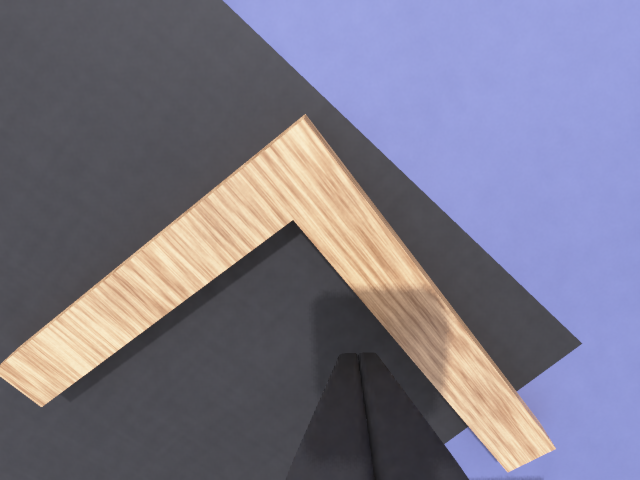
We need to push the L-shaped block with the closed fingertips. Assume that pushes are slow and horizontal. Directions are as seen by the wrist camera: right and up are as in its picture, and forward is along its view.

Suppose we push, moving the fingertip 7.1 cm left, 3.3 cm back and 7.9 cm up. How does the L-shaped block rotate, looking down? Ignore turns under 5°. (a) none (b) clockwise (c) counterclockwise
a
